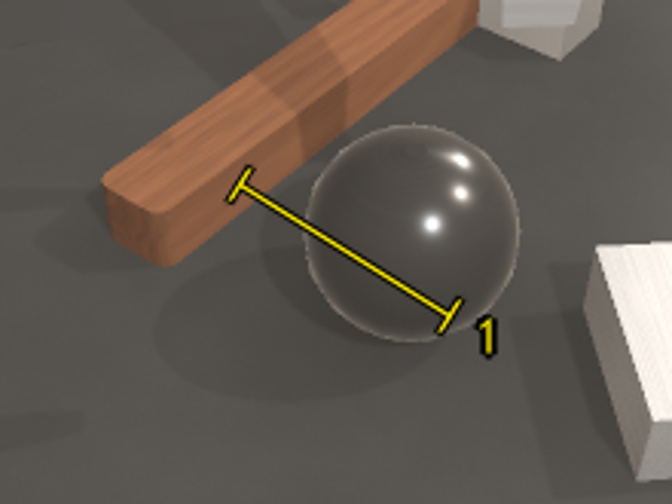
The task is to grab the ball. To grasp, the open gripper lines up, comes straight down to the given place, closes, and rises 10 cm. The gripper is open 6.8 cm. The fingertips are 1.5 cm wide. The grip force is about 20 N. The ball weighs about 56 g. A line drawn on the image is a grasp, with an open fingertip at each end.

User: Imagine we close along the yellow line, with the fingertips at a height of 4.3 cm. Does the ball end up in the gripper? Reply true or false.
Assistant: false
